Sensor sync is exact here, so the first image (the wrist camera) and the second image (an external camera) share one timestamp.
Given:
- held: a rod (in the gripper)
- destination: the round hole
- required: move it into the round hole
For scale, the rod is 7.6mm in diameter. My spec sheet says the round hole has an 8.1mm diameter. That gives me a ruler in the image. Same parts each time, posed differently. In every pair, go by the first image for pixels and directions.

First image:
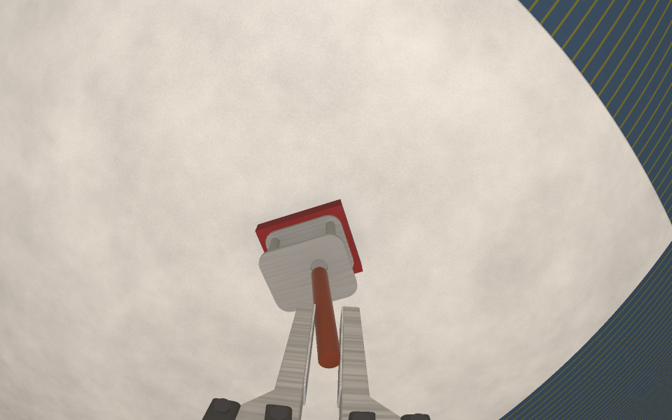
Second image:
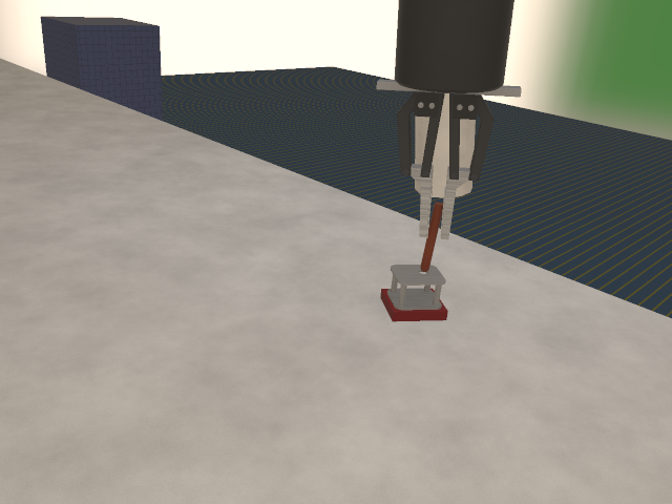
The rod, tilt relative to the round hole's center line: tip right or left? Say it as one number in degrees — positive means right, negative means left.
-3.6

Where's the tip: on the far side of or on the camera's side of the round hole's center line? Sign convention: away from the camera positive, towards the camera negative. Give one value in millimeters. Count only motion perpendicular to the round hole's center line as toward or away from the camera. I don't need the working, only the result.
2

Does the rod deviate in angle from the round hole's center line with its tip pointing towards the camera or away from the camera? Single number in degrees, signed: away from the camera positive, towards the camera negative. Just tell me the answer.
1.3

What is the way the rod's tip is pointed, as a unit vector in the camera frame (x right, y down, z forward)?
[-0.10, -0.33, 0.94]

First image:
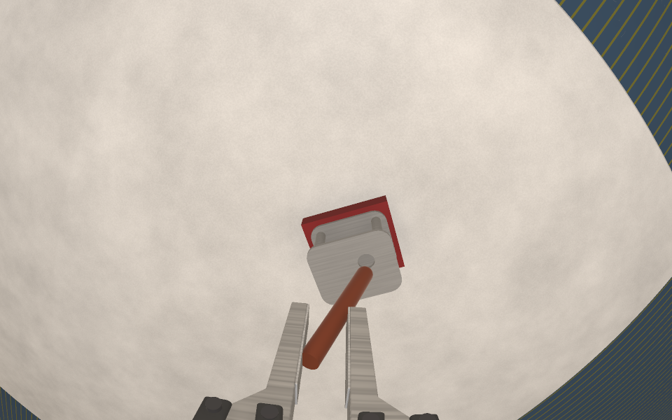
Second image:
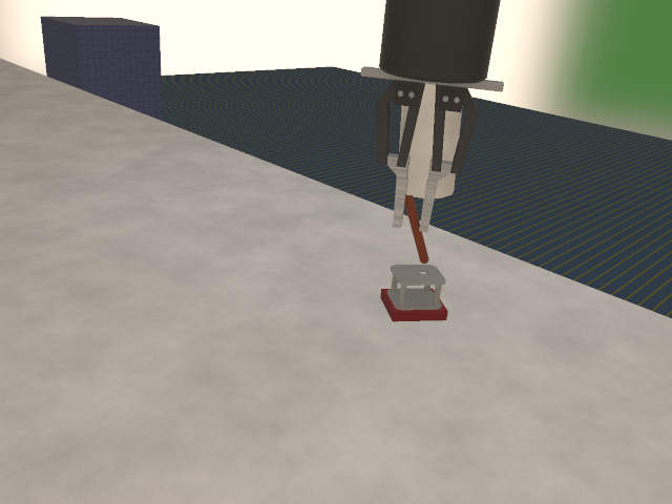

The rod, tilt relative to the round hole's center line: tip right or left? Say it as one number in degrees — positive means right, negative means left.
21.1

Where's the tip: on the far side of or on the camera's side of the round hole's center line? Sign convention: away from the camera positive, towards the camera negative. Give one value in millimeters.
0

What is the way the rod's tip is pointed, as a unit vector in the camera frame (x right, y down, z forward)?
[0.38, -0.37, 0.84]

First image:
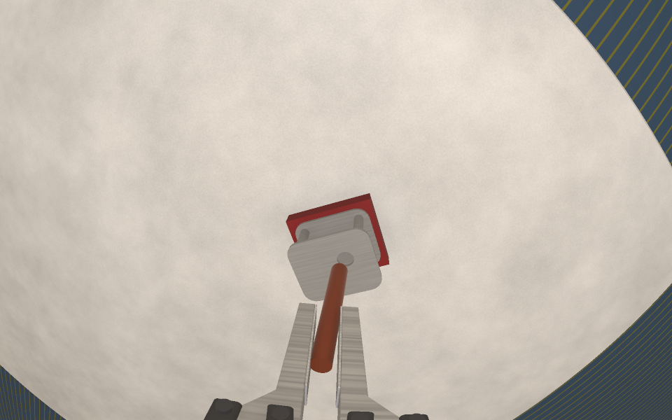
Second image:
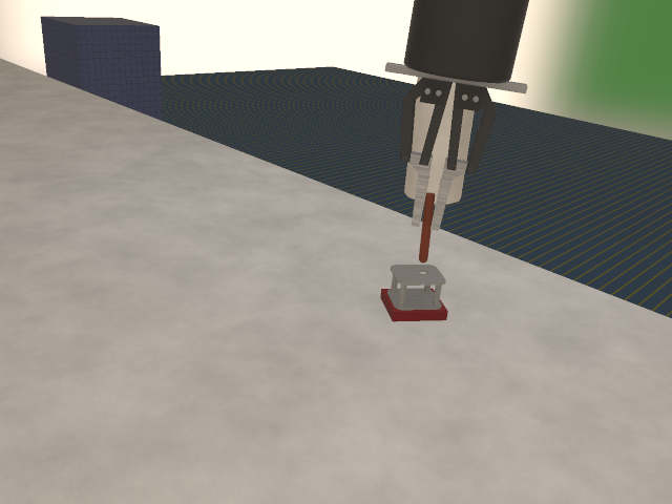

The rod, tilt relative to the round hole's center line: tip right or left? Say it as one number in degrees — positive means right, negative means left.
2.1

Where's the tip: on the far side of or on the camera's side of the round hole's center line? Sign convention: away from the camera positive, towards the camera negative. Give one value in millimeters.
-1

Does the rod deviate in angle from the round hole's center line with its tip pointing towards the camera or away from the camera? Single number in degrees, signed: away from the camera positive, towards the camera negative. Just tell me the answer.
-1.3

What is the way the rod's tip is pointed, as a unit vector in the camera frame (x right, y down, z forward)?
[0.11, -0.41, 0.91]

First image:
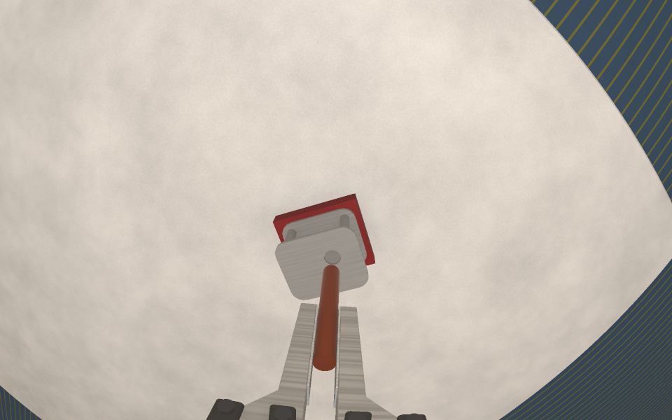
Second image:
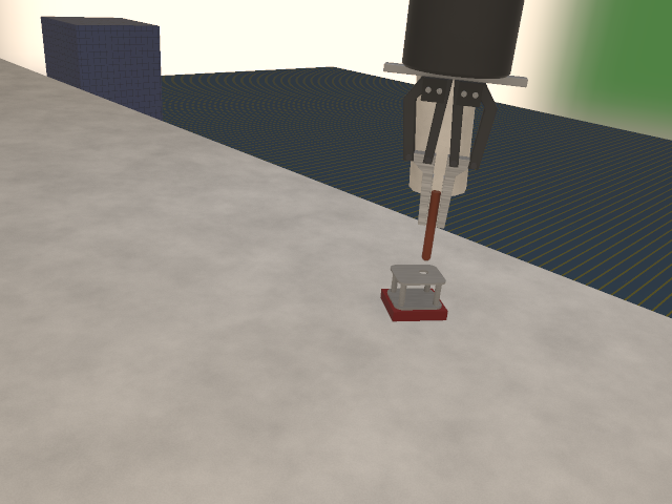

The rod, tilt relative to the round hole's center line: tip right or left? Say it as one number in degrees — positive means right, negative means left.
0.0

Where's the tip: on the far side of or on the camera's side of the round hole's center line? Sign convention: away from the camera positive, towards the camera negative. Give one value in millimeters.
0

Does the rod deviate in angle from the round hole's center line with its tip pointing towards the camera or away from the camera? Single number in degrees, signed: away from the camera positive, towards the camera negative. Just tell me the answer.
0.0

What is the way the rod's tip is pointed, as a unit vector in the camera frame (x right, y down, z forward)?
[0.03, -0.37, 0.93]

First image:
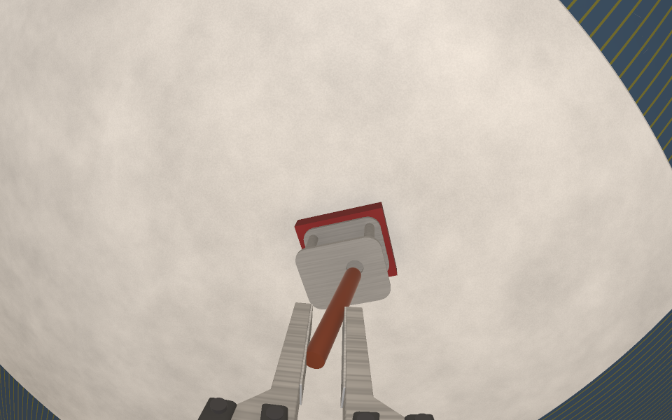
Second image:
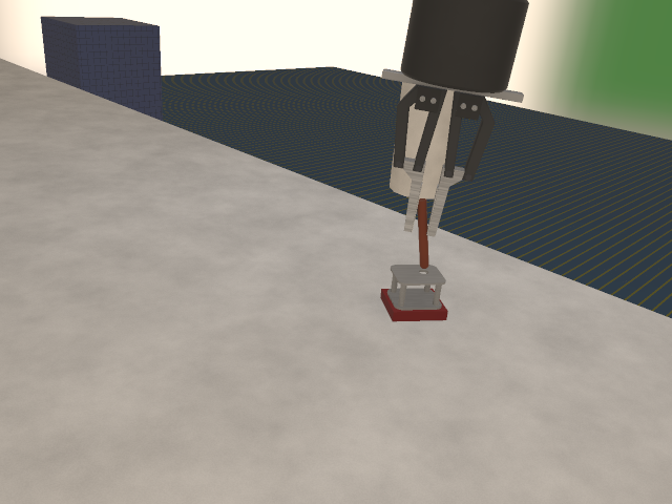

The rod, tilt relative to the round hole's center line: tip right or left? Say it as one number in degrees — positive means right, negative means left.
10.0

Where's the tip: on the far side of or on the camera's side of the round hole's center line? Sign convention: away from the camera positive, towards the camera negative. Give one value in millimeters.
0

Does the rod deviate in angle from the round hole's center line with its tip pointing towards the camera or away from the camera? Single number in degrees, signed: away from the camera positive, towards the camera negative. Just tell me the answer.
0.1

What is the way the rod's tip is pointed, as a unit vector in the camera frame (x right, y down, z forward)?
[0.26, -0.34, 0.90]

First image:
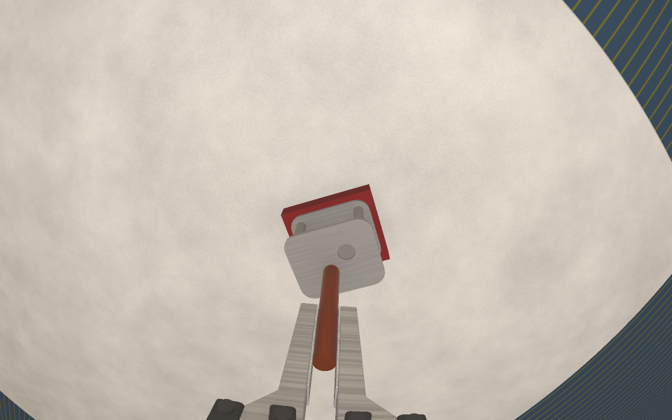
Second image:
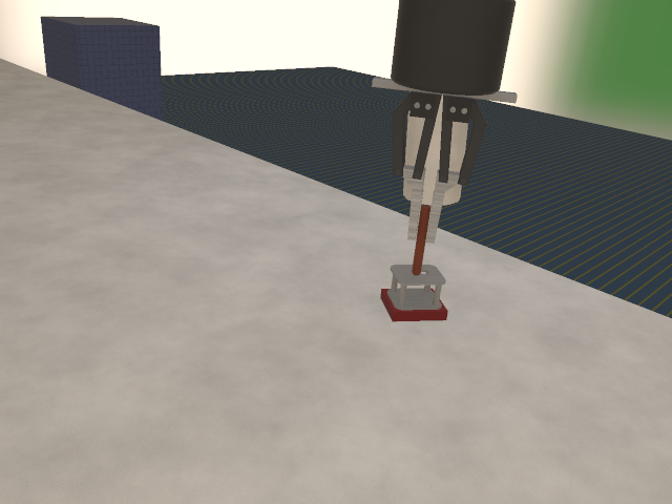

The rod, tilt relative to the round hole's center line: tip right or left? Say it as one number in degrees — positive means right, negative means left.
0.0

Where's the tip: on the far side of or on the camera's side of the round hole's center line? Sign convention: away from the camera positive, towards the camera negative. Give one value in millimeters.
9

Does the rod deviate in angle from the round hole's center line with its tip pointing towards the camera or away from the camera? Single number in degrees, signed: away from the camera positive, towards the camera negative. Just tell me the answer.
0.0

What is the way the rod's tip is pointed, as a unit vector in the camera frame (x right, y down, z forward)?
[0.03, -0.37, 0.93]
